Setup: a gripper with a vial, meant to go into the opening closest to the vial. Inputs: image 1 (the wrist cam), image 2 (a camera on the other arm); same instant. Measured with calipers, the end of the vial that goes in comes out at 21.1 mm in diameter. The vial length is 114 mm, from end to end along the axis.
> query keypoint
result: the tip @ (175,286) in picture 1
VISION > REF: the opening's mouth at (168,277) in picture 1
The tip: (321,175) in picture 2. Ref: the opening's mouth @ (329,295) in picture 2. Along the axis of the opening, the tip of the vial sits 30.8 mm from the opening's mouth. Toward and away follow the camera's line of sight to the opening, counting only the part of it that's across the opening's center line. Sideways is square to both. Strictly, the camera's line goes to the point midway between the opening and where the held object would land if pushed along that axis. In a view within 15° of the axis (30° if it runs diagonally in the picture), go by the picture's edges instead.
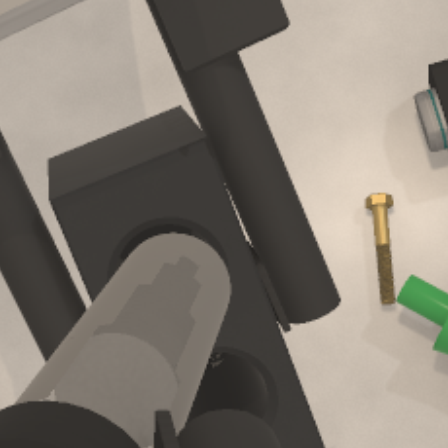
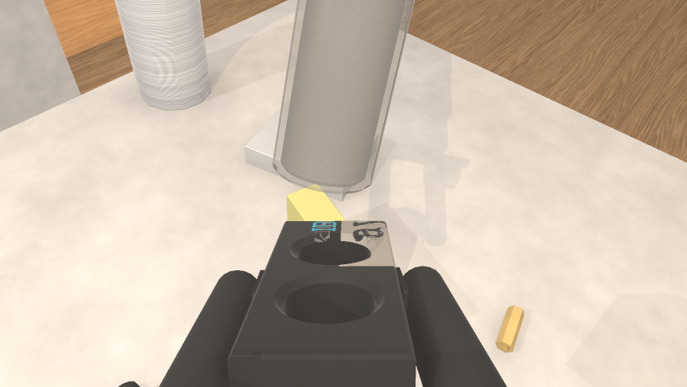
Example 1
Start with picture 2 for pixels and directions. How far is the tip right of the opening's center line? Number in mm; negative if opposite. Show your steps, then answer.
Tip at (321,175), opening at (329,295)
Gap along the axis ≈ 30.8 mm
Pushed straight in, it lands at (324,309)
Its miss has a component of 4.8 px left
Scale that way ≈ 4.31 px/mm
Offset = 4.8 / 4.31 = 1.1 mm
Answer: -1.1
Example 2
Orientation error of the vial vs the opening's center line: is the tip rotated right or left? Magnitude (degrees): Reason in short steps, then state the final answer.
Tip at (321,175)
30 mm back along its center line: (350,26)
If it were straight, that would be at (318,23)
The difference has a component of 32.0 px right
At about 5.25 px/mm, that's 32.0 / 5.25 = 6.1 mm
Its rear end leans asin(6.1 / 30) = 12° that way, so its tip points left
Answer: Left, 12 degrees
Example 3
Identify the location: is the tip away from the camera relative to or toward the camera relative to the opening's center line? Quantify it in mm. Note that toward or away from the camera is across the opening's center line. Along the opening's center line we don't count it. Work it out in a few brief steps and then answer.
Picture 2: tip at (321,175), opening at (329,295)
Picture 1: tip at (175,286), opening at (168,277)
Let g be the gap along the axis, d the offset away from picture 2's camera, and s the offset to the right in picture 2
s ≈ -1.1 mm
In picture 2 it looks 24.6 mm out along the axis: 0.89 g + 0.45 d = 24.6
In picture 1 it looks 2.1 mm out along the axis: 0.28 g + 0.96 d + 0.07 s = 2.1
Solving: g = 31.1 mm, d = -6.8 mm
Answer: Toward, 6.8 mm
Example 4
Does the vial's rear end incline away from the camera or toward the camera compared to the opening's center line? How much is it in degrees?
Toward, 7 degrees
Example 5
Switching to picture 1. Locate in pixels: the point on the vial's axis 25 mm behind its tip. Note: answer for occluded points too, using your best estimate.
(155,321)
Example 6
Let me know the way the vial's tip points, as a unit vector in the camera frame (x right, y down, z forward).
[0.23, -0.23, 0.95]
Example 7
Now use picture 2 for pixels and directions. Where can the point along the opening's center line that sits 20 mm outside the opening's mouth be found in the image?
(327,215)
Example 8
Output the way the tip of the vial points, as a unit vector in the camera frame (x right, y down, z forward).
[-0.20, 0.91, 0.36]
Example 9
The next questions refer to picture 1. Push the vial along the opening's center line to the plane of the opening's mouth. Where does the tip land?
(160,247)
